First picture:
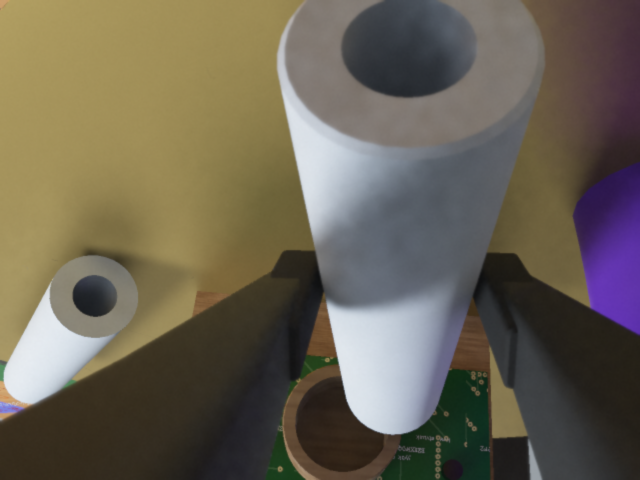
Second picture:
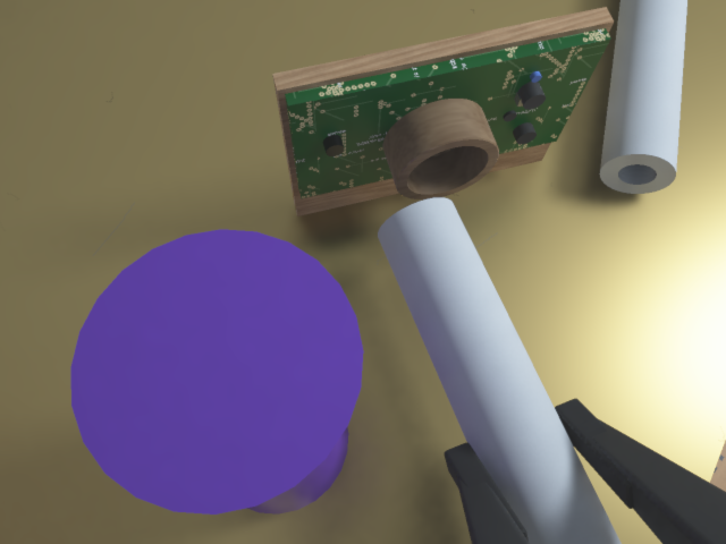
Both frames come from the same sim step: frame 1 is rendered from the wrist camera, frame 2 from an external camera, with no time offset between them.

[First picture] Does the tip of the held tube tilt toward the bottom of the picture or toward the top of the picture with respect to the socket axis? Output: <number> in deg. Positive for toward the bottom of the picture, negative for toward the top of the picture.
0
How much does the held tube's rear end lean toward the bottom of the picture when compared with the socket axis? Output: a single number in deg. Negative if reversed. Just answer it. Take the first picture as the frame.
0
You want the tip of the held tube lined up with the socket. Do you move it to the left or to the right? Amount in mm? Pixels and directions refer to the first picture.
14 mm left
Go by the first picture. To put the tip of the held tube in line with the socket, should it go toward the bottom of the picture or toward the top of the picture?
down
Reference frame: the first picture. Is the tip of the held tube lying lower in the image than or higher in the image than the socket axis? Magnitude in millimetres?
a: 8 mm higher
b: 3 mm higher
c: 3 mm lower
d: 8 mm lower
a
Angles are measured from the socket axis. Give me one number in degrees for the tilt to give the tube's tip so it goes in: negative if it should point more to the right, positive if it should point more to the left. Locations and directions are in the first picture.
+6°
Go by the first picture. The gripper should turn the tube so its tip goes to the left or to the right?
So the tip goes to the left.
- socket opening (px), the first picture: [342, 422]
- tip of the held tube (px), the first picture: [392, 385]
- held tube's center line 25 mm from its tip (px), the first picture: [393, 360]
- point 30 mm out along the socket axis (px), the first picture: [347, 398]
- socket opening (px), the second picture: [447, 171]
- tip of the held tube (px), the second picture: [415, 221]
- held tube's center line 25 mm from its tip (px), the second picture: [445, 285]
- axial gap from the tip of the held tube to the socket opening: 10 mm
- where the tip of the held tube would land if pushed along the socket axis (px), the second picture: [406, 194]
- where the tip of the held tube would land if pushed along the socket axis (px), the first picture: [388, 394]
